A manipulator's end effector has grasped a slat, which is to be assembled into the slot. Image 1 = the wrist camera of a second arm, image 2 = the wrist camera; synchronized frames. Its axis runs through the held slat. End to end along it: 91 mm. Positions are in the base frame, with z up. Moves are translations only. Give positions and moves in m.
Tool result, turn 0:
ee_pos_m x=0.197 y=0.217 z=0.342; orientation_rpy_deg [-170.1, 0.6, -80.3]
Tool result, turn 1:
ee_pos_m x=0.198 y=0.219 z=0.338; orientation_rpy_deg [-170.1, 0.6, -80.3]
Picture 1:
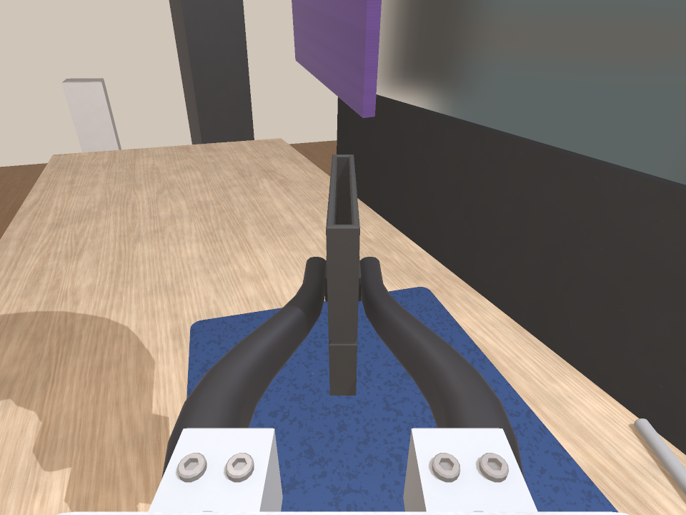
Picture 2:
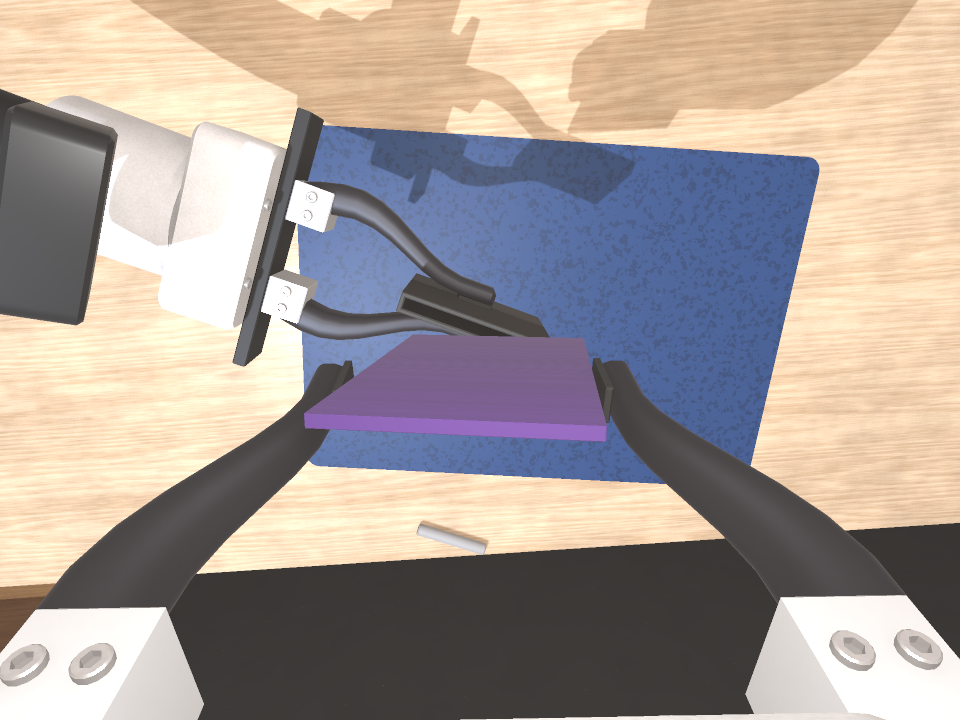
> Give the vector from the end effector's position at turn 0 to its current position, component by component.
x=0.001 y=0.002 z=-0.004
